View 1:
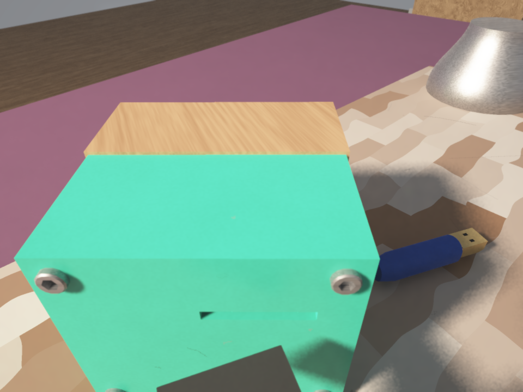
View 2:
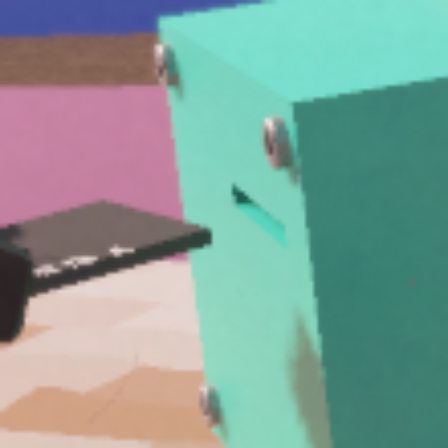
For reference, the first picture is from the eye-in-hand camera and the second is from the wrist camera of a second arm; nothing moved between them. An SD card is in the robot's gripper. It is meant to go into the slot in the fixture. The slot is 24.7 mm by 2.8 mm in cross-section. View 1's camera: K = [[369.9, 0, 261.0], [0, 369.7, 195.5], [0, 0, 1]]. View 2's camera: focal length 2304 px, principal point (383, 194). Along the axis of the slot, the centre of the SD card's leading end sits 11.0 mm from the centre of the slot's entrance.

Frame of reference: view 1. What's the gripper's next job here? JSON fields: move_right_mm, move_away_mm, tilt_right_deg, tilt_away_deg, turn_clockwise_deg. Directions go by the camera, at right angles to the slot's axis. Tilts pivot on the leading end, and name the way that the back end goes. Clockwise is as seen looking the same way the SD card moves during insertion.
{"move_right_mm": 6.7, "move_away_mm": -0.8, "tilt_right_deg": -20, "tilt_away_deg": 2, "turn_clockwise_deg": 0}
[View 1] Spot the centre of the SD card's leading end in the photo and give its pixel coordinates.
(221, 367)
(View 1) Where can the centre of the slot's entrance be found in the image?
(258, 315)
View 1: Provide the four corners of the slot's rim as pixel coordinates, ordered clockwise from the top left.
(199, 311), (317, 312), (316, 320), (200, 319)
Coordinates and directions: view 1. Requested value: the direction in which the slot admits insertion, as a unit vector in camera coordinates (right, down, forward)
[0.01, -0.62, 0.79]
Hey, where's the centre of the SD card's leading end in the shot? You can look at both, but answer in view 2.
(156, 221)
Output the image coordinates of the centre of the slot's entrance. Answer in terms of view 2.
(258, 215)
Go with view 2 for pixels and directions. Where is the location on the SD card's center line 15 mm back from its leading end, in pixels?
(49, 251)
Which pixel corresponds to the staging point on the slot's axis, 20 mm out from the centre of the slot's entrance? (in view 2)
(94, 244)
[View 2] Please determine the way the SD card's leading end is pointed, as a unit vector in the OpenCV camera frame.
[0.78, -0.23, 0.58]
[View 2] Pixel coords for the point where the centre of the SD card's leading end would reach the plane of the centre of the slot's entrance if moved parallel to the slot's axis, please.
(244, 205)
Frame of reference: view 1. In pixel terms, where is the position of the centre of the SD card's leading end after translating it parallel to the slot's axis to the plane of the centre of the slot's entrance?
(226, 316)
